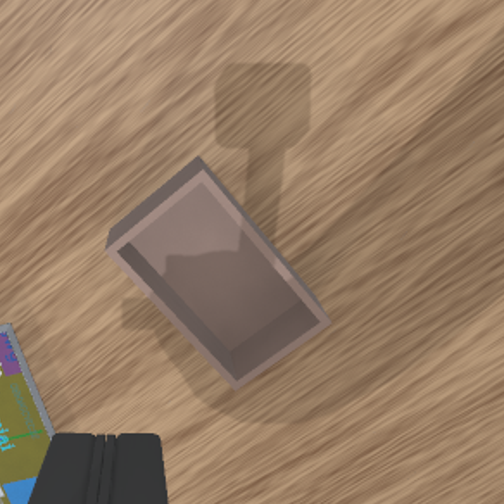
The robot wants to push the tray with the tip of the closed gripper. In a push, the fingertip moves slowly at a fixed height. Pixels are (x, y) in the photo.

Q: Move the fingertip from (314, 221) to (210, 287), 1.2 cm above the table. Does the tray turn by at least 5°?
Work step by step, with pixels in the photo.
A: In the photo, it goes mostly left.
The center of mass is at (216, 271).
The push's line passes below the center of mass.
Pushing left, below the center of mass, turns it clockwise.
Answer: Yes.
